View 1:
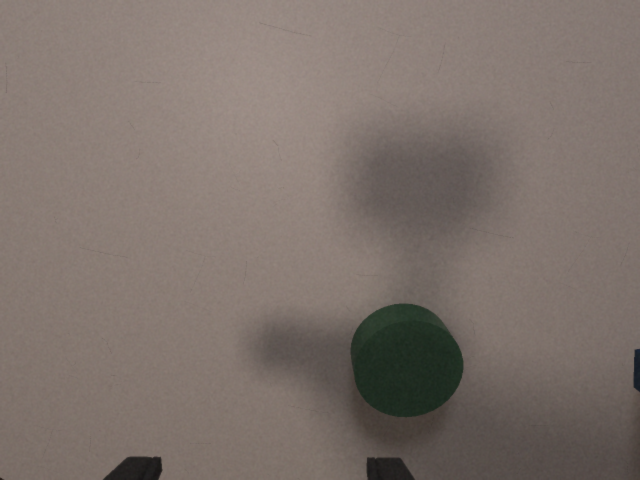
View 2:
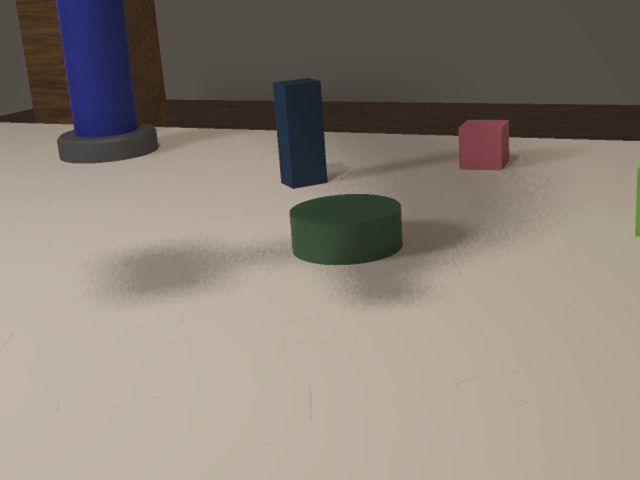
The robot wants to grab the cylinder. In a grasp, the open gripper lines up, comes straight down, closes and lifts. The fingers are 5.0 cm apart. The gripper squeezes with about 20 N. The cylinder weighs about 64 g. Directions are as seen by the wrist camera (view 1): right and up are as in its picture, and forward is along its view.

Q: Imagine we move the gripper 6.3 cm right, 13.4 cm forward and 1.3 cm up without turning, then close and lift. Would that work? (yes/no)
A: no
